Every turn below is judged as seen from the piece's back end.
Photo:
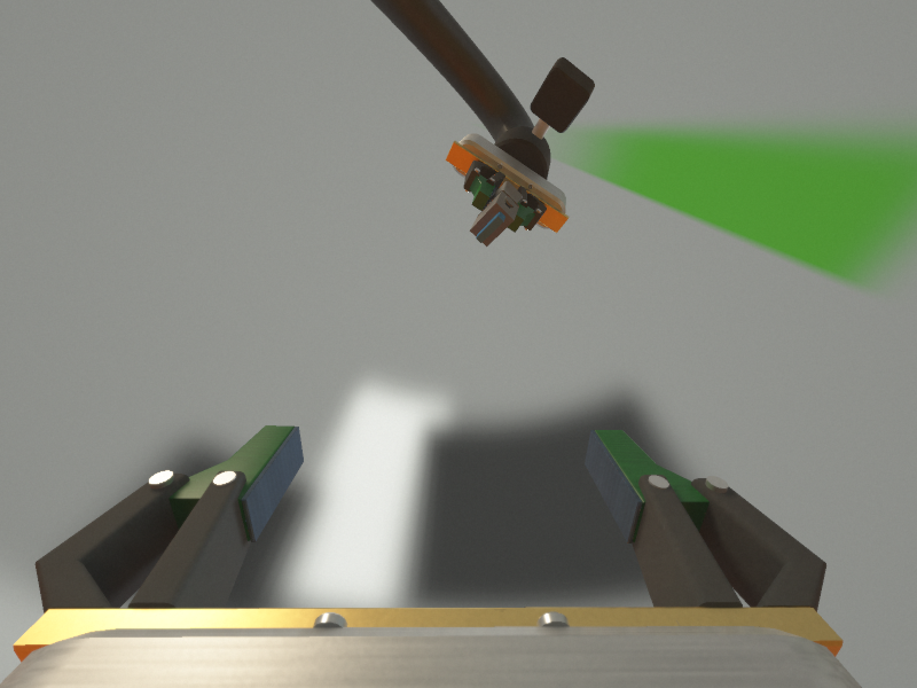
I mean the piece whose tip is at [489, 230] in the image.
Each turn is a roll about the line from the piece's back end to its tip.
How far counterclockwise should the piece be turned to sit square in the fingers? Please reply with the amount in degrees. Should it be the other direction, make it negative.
-12
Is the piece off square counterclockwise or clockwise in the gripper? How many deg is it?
12° counterclockwise
